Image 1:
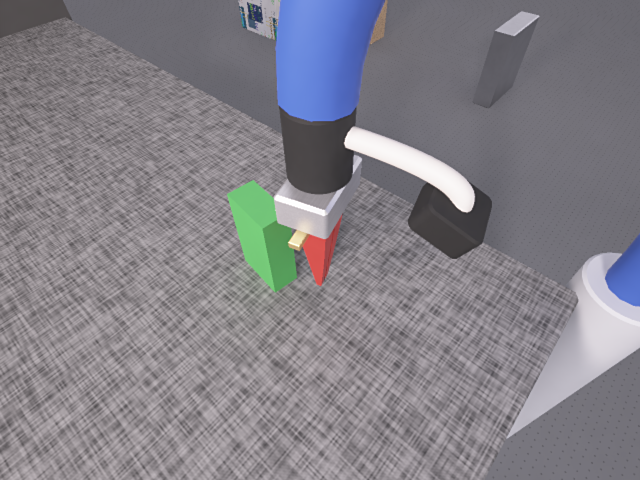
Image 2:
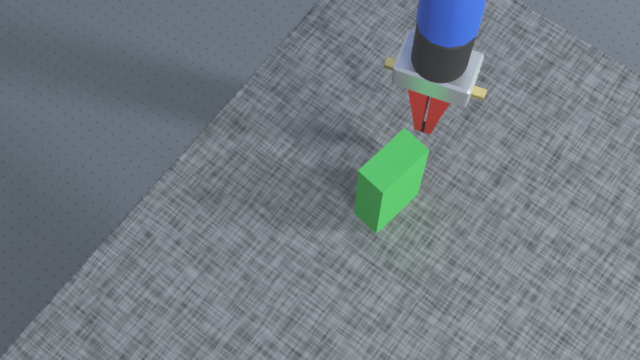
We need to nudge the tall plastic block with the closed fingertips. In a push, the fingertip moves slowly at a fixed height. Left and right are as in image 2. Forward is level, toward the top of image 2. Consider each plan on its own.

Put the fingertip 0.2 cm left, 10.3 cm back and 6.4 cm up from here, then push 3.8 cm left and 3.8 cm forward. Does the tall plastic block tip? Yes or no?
Yes

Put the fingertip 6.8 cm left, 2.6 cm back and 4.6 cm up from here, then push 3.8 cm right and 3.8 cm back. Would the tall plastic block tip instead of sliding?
Yes.

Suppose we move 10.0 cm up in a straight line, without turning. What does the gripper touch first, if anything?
Nothing

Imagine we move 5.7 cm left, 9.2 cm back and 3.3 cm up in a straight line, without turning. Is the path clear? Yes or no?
No

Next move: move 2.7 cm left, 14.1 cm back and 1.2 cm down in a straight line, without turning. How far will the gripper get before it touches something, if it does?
About 2.7 cm
